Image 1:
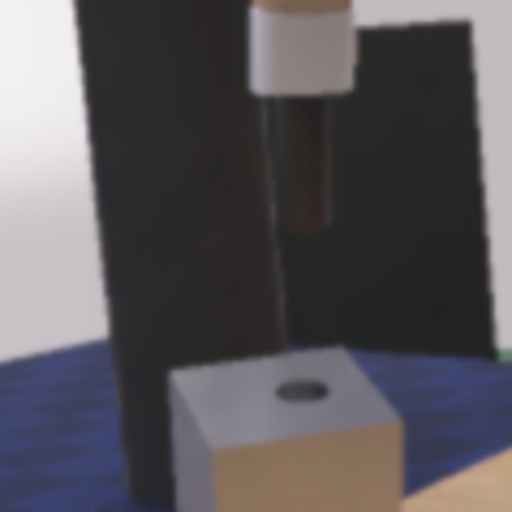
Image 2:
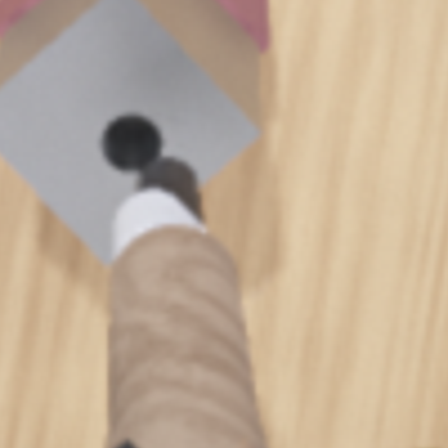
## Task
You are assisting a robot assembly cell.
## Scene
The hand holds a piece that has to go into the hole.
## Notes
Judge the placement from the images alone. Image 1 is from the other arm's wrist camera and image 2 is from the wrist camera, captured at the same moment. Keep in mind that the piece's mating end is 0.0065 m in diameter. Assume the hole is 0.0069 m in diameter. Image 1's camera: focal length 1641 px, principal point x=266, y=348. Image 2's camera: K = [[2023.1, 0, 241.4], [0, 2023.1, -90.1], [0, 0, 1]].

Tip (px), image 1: x=301, y=225
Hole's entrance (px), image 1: x=302, y=391
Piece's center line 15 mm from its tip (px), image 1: x=302, y=104
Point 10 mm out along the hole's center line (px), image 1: x=300, y=316
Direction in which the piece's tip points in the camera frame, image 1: [0.00, 0.94, 0.35]
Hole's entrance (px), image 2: x=131, y=143
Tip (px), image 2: x=167, y=186
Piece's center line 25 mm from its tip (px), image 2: x=173, y=278
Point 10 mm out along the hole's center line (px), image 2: x=127, y=172
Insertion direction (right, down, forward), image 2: [0.00, -0.19, 0.98]
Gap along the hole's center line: 20 mm
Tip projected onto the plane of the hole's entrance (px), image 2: x=173, y=128
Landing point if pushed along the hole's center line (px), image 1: x=305, y=374
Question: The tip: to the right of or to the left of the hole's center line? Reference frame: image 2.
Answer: Right
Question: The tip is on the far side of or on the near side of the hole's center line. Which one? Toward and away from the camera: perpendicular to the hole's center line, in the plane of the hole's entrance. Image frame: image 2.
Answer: Near side
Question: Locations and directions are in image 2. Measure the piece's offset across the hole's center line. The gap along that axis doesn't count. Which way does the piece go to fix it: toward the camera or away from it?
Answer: Away from the camera, 2 mm.
